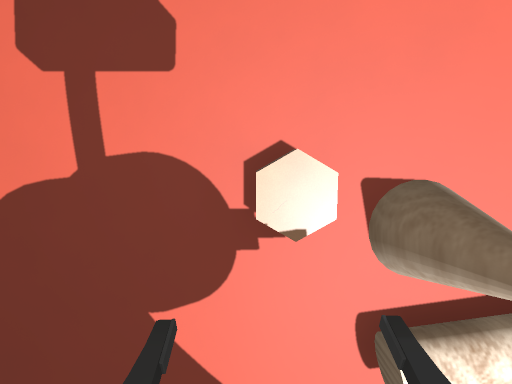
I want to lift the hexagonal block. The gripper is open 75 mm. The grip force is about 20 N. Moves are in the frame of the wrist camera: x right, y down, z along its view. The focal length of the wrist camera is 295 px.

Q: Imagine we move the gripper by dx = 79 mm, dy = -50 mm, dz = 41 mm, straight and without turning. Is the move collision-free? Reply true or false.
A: false
